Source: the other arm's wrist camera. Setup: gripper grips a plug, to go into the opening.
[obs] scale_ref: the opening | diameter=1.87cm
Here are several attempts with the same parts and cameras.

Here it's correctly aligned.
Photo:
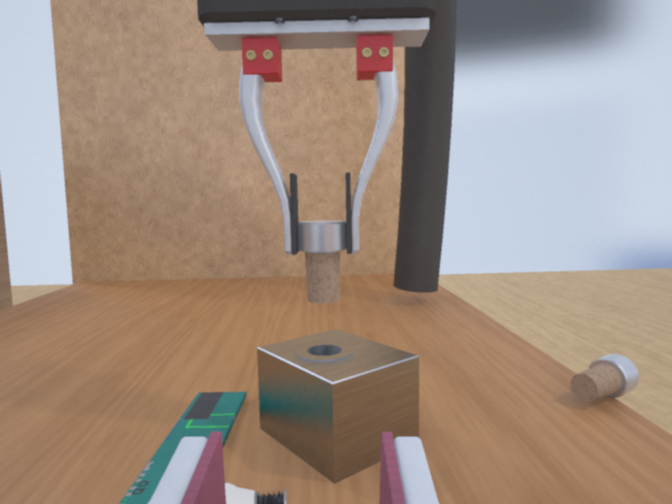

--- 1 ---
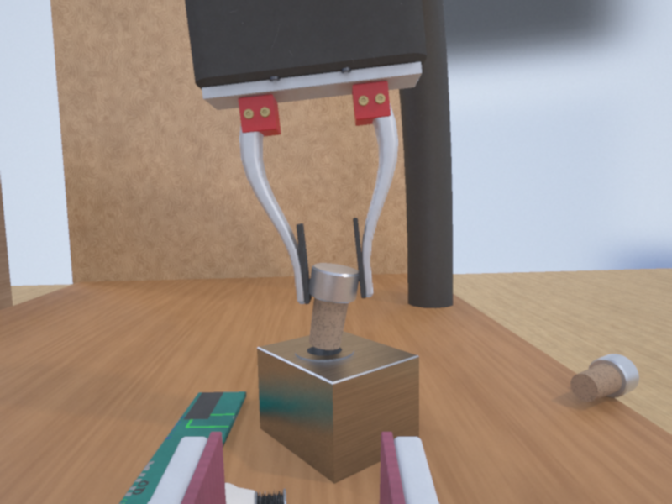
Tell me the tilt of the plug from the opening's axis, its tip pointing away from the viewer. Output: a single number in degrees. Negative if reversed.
4
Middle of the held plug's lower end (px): [324, 343]
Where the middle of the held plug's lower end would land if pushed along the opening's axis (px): [324, 350]
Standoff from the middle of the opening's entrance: 3.5 mm

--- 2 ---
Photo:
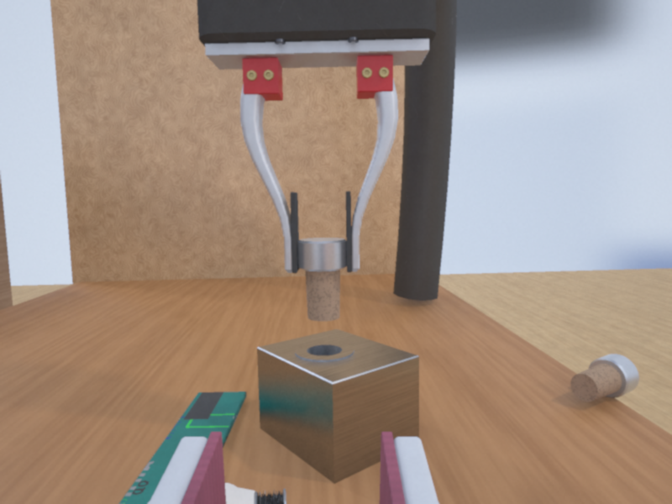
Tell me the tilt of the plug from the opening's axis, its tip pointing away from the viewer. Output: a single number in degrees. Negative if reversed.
0
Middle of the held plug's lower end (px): [323, 317]
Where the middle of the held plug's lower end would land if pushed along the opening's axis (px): [324, 350]
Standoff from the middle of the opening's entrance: 17.7 mm

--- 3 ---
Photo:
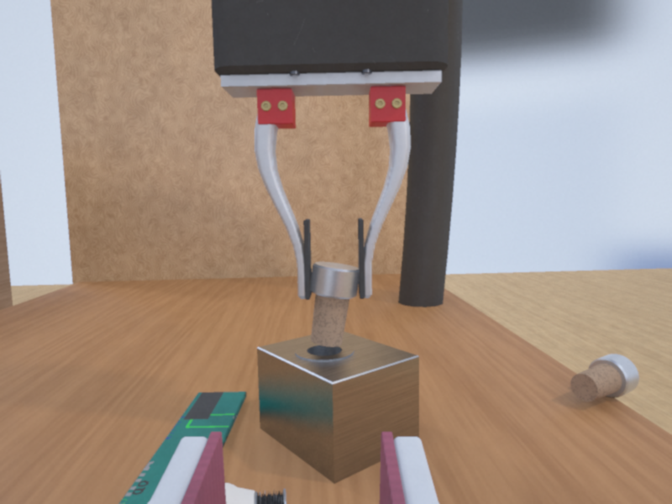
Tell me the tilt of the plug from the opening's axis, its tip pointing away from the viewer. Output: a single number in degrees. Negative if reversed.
0
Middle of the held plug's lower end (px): [326, 341]
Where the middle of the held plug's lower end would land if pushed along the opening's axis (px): [326, 349]
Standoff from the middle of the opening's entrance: 4.1 mm

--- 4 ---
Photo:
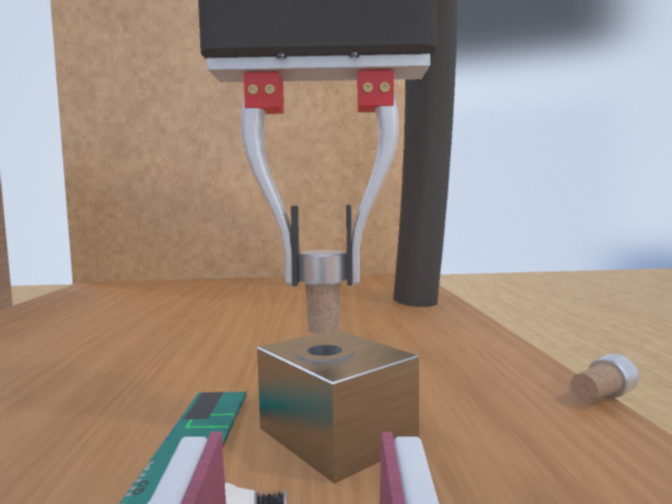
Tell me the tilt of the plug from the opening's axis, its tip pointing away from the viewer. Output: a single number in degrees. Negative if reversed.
0
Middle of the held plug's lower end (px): [323, 329]
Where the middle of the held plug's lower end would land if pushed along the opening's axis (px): [324, 350]
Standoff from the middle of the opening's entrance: 11.1 mm

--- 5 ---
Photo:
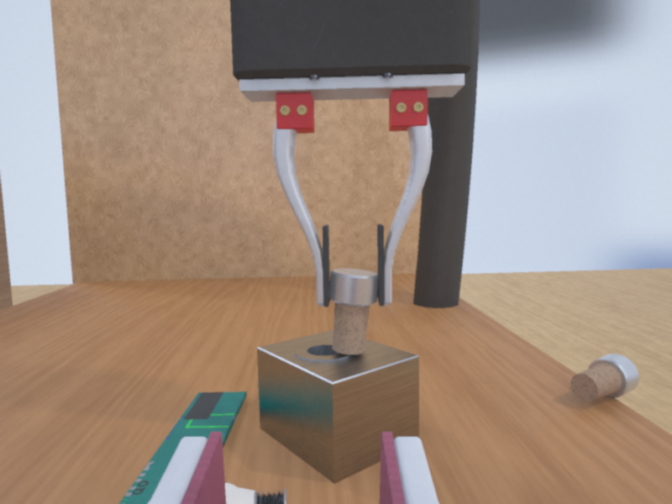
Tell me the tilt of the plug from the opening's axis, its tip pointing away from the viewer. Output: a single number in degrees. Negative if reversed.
0
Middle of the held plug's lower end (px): [348, 349]
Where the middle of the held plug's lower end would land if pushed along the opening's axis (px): [348, 351]
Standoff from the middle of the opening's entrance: 1.0 mm

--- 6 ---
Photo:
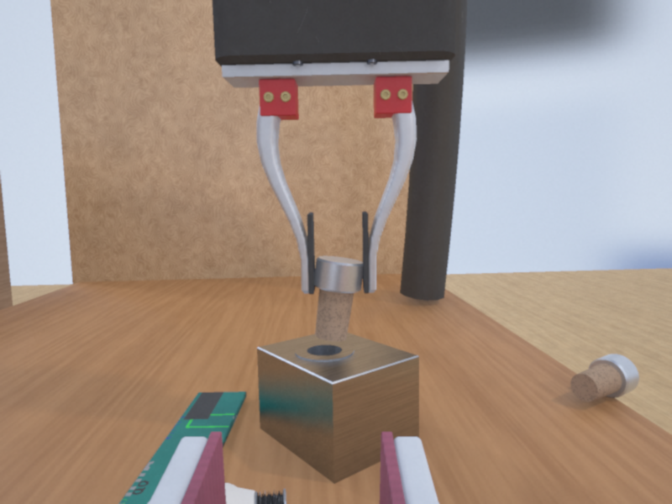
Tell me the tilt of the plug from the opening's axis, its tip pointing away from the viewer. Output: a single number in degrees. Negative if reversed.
0
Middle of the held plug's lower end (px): [330, 336]
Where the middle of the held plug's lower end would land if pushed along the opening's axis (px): [330, 350]
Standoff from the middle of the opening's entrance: 7.5 mm

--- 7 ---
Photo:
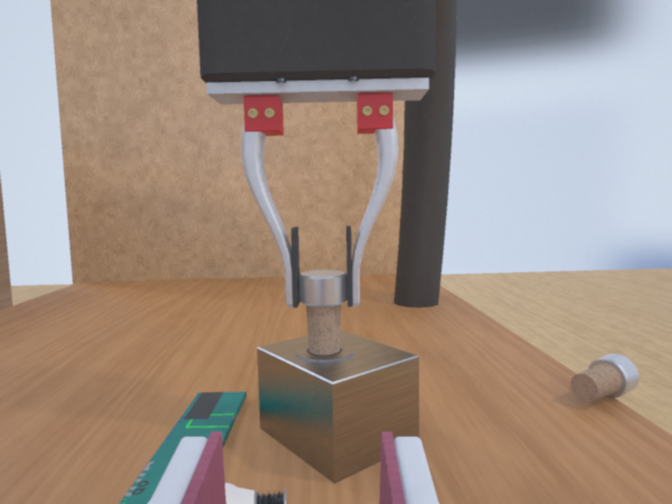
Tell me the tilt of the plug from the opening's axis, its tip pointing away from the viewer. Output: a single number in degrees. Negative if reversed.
0
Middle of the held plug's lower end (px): [324, 349]
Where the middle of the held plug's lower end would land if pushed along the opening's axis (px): [324, 350]
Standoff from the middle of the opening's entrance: 0.2 mm
